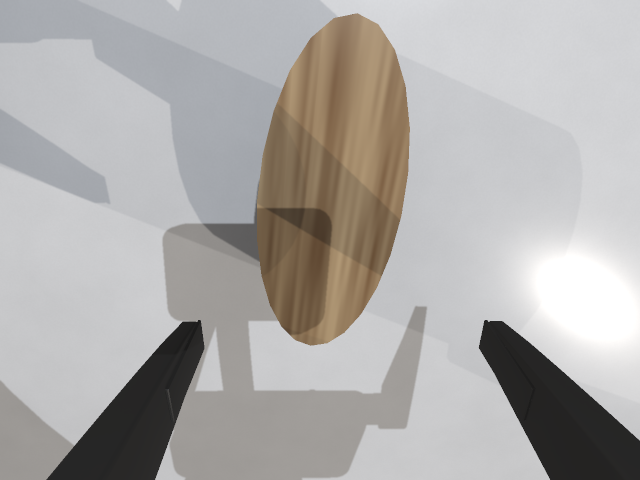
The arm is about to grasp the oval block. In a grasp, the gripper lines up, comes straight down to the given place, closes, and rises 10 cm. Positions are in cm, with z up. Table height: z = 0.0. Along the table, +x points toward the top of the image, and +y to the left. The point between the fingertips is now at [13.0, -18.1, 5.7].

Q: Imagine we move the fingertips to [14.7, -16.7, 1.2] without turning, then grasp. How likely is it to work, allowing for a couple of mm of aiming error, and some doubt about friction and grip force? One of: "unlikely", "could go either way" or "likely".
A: likely

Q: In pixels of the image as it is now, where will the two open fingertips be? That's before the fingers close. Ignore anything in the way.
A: [193, 240] and [415, 241]
